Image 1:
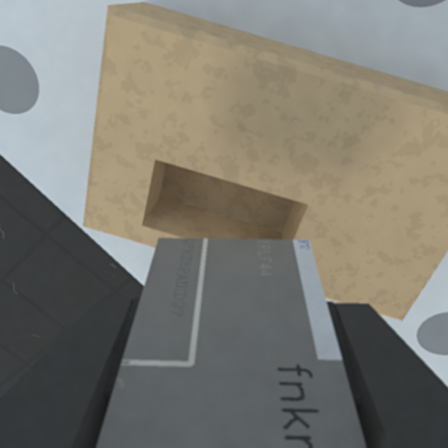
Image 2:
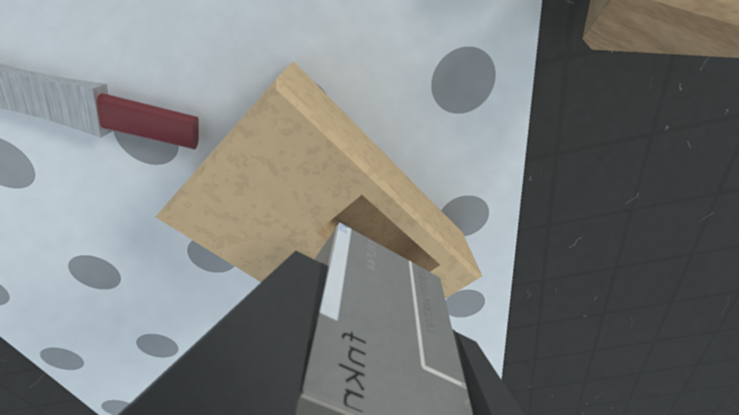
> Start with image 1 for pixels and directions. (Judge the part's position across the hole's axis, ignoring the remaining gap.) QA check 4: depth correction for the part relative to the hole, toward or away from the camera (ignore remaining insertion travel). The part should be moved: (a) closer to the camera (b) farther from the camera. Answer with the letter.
a
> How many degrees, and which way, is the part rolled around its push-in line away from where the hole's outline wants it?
15° counterclockwise.
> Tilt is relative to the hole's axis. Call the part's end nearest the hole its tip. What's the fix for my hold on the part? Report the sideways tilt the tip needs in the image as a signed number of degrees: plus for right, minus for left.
6°
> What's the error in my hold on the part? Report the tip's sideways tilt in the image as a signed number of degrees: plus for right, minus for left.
-6°
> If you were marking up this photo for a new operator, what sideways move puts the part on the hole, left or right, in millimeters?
Left, 4.7 mm
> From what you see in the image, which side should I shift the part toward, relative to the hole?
The left
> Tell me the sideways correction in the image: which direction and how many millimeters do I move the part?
Left, 4.7 mm
